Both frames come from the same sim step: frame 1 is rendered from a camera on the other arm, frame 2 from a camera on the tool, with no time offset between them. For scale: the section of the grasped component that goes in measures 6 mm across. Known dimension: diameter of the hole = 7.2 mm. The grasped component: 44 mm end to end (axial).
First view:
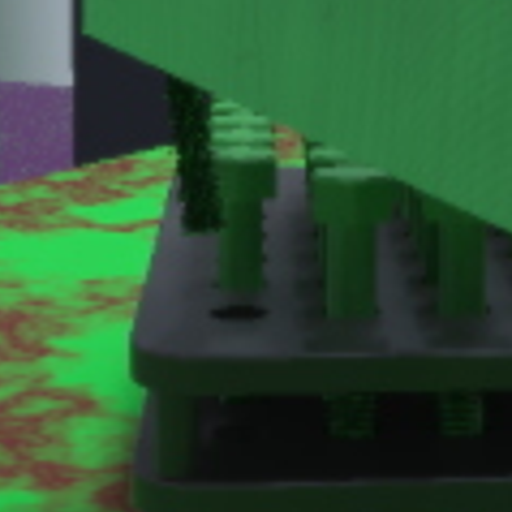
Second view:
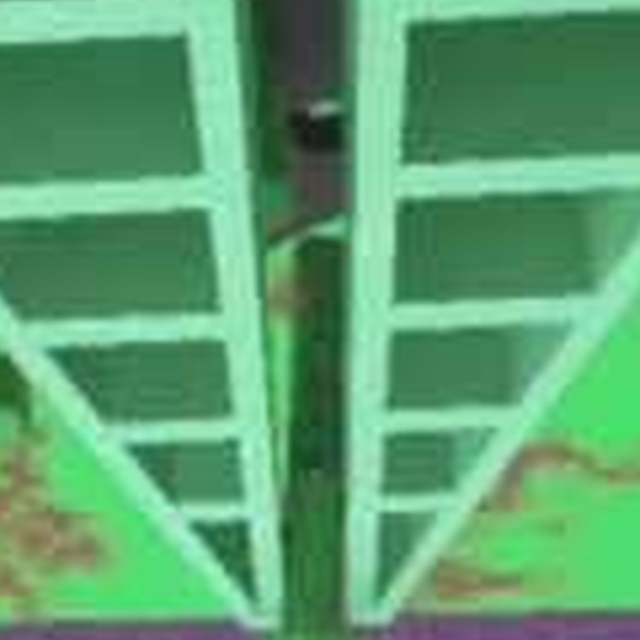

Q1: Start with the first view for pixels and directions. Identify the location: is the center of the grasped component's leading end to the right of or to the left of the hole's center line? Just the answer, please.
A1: left
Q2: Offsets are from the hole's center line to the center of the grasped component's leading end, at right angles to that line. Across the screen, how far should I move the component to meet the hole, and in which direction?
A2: 4.0 mm to the right
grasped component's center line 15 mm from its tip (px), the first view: (188, 107)
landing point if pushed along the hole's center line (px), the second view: (322, 163)
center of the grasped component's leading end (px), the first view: (204, 232)
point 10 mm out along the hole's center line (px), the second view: (323, 220)
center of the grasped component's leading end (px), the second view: (323, 247)
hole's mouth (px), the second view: (322, 127)
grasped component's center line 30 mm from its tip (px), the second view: (313, 556)
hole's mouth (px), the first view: (239, 313)
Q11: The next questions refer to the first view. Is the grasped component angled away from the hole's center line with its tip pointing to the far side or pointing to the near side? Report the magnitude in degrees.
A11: near side, 7°
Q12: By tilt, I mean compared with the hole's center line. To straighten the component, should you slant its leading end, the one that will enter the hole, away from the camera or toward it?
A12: away
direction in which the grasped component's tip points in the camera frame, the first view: [0.12, 0.99, 0.06]
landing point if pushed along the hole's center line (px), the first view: (205, 308)
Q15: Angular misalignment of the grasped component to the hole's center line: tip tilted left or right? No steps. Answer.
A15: right
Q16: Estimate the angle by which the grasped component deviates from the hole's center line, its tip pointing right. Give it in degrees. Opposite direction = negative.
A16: 7
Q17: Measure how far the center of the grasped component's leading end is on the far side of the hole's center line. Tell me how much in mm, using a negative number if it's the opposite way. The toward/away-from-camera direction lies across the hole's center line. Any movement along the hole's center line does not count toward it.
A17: 2.8
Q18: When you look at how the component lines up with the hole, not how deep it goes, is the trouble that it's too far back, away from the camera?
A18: Yes
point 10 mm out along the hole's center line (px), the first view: (238, 230)
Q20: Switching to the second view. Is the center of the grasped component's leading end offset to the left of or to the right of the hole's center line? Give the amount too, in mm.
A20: 0.0 mm
